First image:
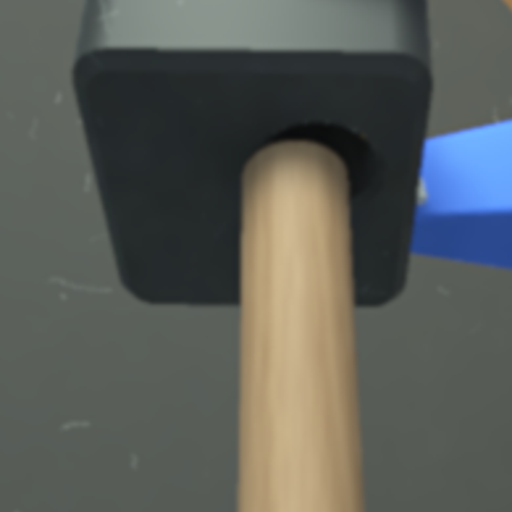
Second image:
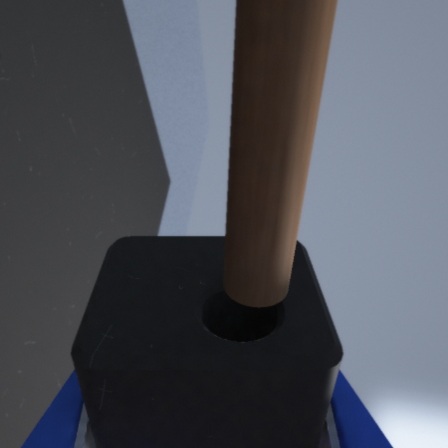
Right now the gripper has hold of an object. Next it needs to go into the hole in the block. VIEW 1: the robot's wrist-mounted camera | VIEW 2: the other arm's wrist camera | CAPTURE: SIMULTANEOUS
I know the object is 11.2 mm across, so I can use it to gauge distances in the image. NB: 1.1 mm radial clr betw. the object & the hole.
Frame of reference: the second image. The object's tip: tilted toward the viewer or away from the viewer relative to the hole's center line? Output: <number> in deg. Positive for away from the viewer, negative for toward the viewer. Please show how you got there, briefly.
Tip at (255, 284)
30 mm back along its center line: (274, 104)
If it were straight, that would be at (270, 102)
The difference has a component of 1.9 px toward the viewer
At about 1.96 px/mm, that's 1.9 / 1.96 = 1.0 mm
Its rear end leans asin(1.0 / 30) = 2° that way, so its tip points away from the viewer
Final answer: +2
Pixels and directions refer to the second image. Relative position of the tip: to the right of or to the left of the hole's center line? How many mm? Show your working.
Tip at (255, 284), hole at (239, 308)
Gap along the axis ≈ 3.4 mm
Pushed straight in, it lands at (254, 299)
Its miss has a component of 13.6 px to the right
Scale that way ≈ 5.77 px/mm
Offset = 13.6 / 5.77 = 2.4 mm
Final answer: right, 2.4 mm
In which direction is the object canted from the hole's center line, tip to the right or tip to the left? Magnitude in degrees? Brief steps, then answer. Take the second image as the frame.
Tip at (255, 284)
30 mm back along its center line: (274, 104)
If it were straight, that would be at (270, 102)
The difference has a component of 3.9 px to the right
At about 7.82 px/mm, that's 3.9 / 7.82 = 0.5 mm
Its rear end leans asin(0.5 / 30) = 1° that way, so its tip points to the left
Final answer: left, 1°
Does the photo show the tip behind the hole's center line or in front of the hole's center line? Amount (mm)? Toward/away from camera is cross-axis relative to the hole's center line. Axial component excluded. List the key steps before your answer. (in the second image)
The second image: tip at (255, 284), hole at (239, 308)
The first image: tip at (295, 179), hole at (317, 172)
Let g be the gap along the axis, d the offset away from the second image's camera, and s the offset to the right in the second image
s ≈ 2.4 mm
In the second image it looks 4.3 mm out along the axis: 0.75 g + 0.66 d - 0.01 s = 4.3
In the first image it looks -2.4 mm across the axis (right is positive): -0.99 d + 0.13 s = -2.4
Solving: g = 3.4 mm, d = 2.7 mm
Final answer: behind, 2.7 mm
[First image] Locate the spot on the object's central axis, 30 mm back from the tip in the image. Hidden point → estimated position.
(299, 420)
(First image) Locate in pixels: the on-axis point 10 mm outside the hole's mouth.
(316, 243)
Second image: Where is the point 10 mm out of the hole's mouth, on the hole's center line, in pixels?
(242, 261)
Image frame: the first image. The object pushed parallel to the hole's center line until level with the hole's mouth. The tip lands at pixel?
(295, 155)
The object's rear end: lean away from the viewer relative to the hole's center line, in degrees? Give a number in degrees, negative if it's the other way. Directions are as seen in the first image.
-1
